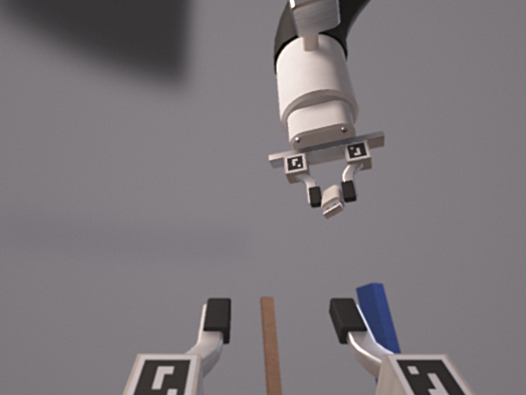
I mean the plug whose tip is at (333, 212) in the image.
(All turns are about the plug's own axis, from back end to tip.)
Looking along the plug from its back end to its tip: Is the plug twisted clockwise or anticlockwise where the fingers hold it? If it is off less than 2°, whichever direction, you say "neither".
clockwise
